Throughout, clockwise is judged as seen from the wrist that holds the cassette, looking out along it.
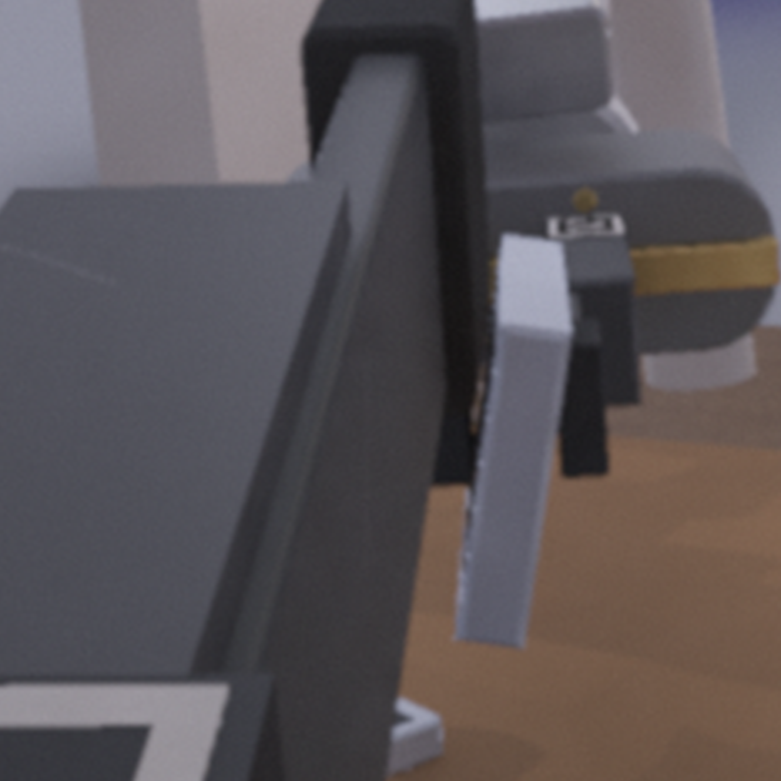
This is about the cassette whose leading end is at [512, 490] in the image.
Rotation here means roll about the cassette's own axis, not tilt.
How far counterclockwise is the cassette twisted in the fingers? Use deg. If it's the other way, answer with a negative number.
12
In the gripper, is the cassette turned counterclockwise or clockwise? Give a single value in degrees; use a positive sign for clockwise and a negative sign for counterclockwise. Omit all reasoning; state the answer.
-12
